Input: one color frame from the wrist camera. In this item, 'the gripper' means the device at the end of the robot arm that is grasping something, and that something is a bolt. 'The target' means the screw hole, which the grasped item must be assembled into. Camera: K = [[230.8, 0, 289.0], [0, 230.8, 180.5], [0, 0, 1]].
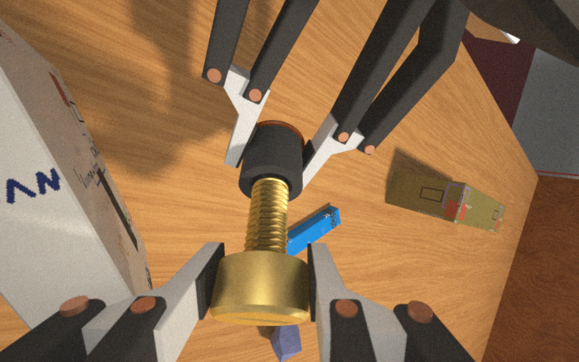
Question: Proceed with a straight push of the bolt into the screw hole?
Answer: Yes. It's lined up and straight, so slide it straight in.
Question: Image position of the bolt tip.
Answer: [270, 187]
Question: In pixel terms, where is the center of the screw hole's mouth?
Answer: [270, 187]
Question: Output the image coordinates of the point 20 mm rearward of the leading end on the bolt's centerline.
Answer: [267, 229]
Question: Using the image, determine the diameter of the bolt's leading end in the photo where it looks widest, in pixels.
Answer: 33
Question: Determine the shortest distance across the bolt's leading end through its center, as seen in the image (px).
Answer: 20
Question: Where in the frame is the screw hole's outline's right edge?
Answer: [289, 188]
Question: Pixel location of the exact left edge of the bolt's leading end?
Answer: [254, 186]
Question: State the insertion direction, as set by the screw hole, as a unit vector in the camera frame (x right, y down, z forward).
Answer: [0.02, -0.79, 0.62]
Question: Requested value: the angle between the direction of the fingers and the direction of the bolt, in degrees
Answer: 40.2
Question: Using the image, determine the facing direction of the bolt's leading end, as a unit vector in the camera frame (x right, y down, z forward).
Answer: [0.02, -0.79, 0.62]
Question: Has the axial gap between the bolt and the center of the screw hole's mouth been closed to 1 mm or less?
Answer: Yes
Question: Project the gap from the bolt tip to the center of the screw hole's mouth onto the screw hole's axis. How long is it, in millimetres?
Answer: 0 mm
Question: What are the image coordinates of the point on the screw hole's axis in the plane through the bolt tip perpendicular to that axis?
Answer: [270, 187]
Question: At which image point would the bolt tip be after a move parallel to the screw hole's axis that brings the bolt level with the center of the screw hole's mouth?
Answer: [270, 187]
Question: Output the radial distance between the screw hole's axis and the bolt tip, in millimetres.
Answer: 0
